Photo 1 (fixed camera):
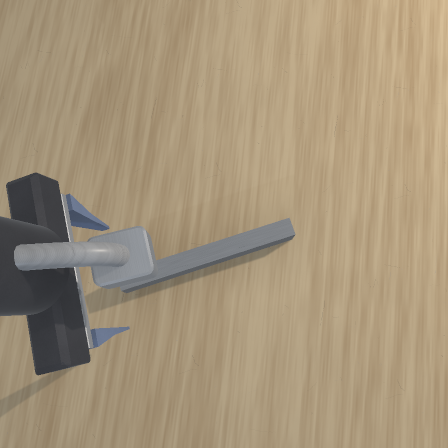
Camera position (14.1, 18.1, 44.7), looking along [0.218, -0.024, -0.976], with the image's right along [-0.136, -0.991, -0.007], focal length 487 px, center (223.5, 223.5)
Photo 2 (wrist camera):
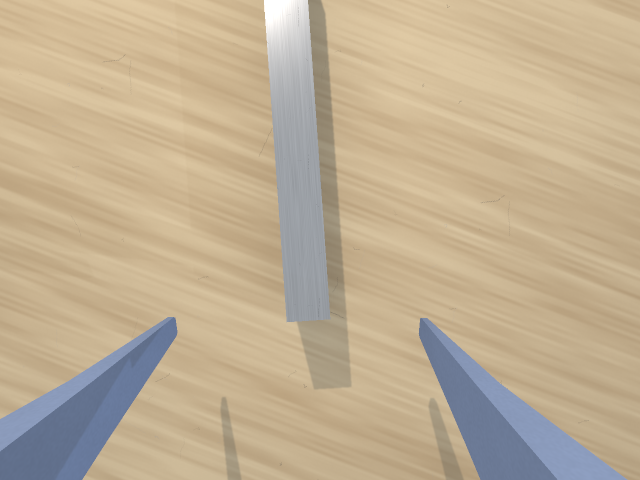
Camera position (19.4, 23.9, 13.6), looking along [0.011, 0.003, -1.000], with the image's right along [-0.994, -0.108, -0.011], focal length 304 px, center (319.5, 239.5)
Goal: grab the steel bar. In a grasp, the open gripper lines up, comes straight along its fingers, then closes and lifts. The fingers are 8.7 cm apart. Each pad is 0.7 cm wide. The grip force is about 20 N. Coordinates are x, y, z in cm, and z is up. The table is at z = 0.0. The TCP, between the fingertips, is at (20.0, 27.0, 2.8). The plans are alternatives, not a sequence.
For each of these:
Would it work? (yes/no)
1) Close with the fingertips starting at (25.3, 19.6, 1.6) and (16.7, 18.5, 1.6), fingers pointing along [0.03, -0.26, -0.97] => yes
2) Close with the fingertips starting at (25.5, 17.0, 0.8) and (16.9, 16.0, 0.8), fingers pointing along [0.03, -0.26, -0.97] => yes
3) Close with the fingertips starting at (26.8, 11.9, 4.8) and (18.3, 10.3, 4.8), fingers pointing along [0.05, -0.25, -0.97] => no
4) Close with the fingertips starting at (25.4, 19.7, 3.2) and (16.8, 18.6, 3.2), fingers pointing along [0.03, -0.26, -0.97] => no
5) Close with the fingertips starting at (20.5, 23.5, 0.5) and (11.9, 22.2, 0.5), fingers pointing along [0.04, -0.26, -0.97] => no
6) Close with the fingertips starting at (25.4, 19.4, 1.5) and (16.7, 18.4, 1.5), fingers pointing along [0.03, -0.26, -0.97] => yes
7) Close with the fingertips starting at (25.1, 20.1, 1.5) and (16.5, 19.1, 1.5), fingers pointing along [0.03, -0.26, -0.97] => yes
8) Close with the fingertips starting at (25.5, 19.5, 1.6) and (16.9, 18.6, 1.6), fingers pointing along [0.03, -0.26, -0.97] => yes
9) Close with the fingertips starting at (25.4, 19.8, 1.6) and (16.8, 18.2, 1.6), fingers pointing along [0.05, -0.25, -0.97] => yes
